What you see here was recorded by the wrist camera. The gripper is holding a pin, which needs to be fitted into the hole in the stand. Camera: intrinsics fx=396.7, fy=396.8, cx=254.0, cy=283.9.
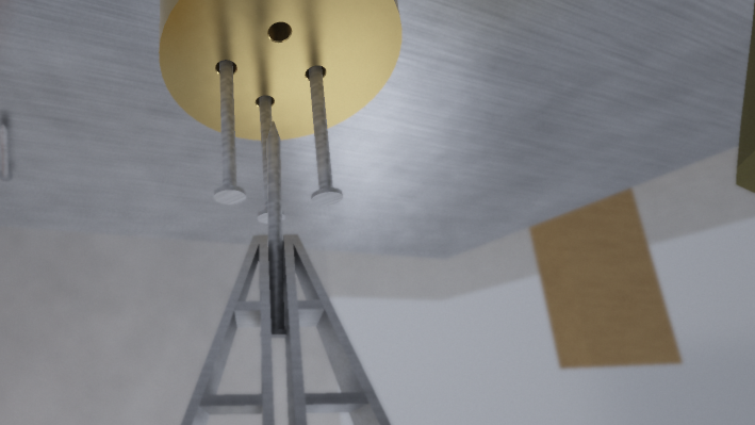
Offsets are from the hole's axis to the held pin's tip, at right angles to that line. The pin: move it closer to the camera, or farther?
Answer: Closer
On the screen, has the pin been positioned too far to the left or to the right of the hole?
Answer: It has been positioned too far to the left.
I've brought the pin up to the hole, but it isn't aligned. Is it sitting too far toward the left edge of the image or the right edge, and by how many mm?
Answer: The left edge, 2.6 mm
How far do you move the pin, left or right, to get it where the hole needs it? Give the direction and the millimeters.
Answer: 2.6 mm right
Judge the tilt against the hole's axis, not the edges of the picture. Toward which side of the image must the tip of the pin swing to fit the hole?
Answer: Left
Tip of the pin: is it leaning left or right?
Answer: Right.
